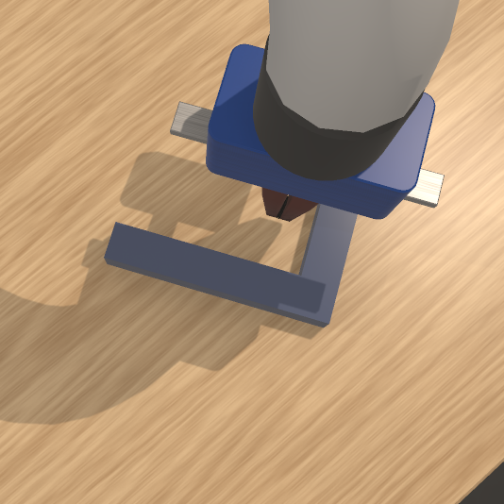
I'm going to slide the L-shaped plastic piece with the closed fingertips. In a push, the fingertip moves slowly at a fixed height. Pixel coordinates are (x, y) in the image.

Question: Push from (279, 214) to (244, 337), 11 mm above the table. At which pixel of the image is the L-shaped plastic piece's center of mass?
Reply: (268, 248)

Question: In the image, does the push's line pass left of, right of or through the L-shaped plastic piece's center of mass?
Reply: Through it

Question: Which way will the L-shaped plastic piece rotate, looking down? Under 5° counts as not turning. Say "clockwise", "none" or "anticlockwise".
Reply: none
